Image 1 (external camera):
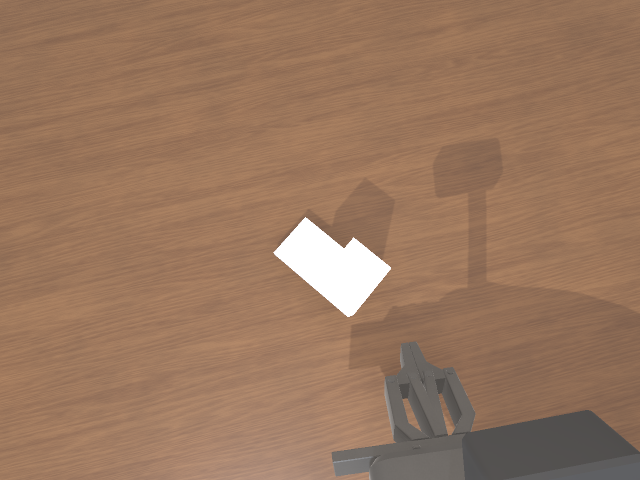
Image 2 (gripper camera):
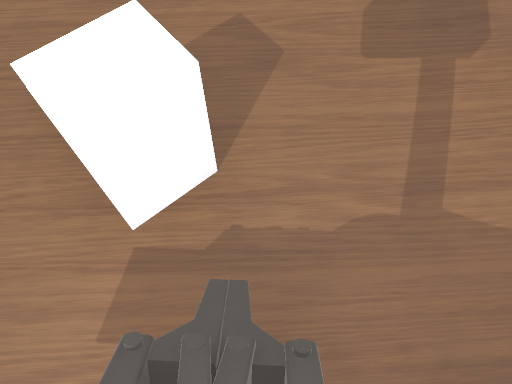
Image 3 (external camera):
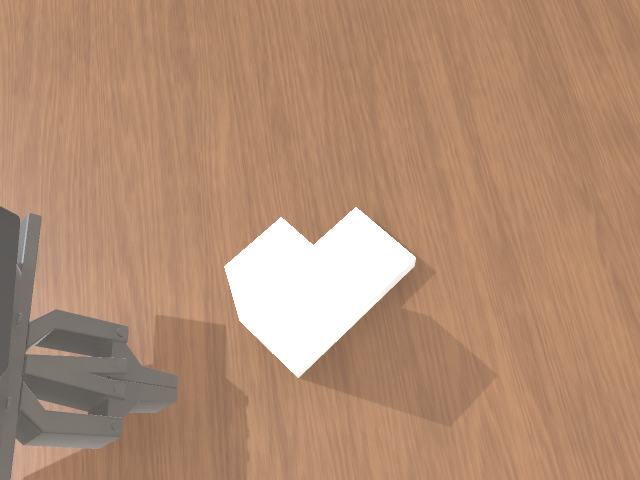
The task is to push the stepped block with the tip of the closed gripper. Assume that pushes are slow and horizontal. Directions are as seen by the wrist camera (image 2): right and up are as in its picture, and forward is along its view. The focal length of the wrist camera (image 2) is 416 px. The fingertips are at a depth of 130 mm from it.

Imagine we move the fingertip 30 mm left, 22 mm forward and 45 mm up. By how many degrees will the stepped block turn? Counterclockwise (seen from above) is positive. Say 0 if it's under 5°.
0

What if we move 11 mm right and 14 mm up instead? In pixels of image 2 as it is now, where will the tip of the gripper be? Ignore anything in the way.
(265, 261)

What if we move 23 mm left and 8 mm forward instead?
(160, 300)

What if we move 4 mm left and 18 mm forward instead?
(220, 292)

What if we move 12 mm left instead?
(190, 306)
